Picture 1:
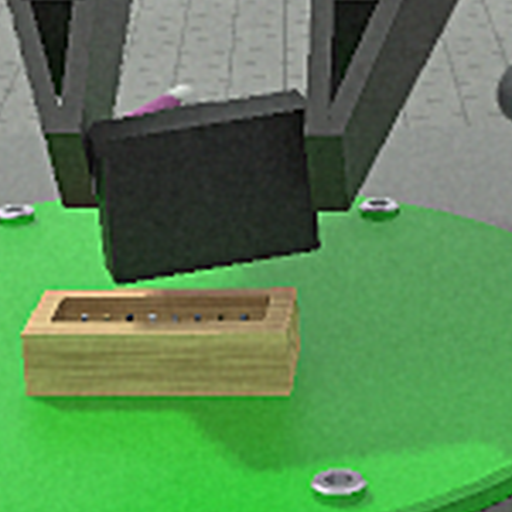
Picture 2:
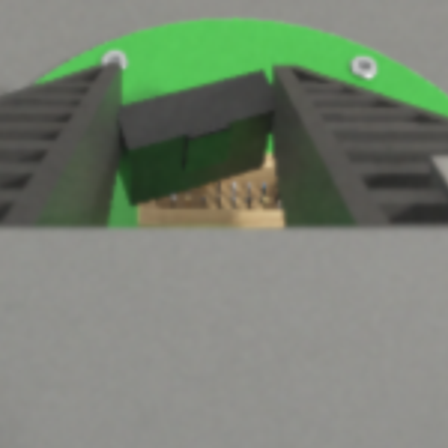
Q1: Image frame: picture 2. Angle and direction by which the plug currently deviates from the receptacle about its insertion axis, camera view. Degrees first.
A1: 20.2° counterclockwise
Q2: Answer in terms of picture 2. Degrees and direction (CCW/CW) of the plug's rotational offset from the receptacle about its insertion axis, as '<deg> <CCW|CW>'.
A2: 20.2 CCW
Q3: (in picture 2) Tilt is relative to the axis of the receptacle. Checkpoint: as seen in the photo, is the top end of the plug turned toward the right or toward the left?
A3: right
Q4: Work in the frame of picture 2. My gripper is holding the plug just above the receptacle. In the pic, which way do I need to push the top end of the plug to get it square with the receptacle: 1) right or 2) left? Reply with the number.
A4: 2
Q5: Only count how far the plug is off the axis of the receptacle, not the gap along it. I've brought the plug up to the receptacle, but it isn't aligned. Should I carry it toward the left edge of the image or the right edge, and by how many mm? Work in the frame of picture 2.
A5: The right edge, 7 mm
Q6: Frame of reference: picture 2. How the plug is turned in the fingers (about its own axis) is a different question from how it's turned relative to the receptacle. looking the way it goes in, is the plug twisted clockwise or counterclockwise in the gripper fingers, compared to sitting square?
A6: counterclockwise
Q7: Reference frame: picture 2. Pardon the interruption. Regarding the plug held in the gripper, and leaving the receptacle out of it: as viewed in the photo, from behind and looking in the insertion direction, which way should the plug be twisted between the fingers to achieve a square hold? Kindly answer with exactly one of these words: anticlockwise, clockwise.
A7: clockwise
